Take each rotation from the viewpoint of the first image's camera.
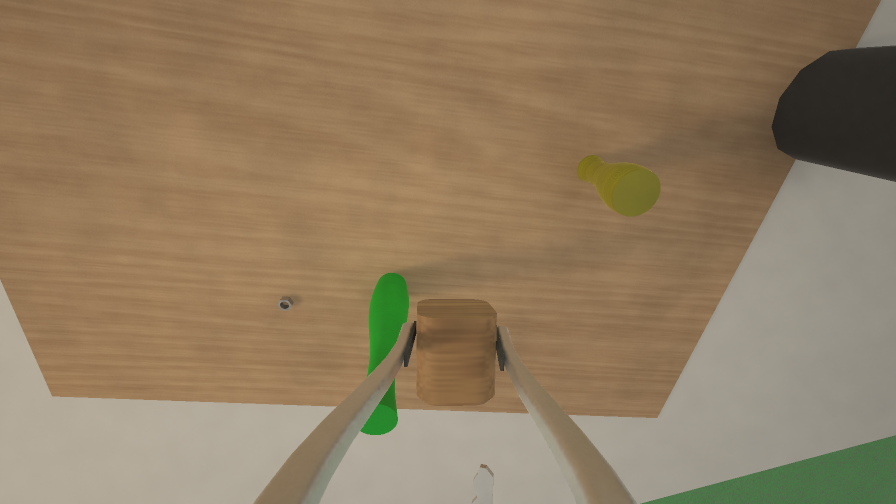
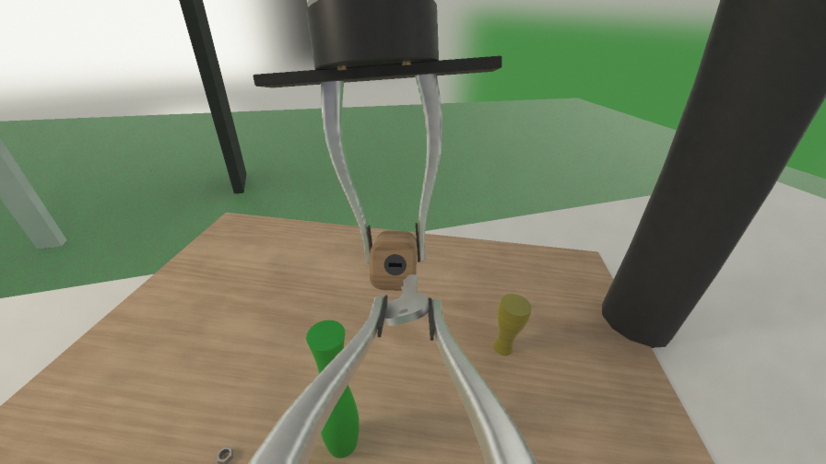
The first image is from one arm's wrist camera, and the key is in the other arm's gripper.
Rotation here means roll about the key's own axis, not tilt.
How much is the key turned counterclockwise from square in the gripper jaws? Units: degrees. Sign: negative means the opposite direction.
-20
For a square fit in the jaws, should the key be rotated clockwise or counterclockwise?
Counterclockwise
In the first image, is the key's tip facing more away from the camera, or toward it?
Toward
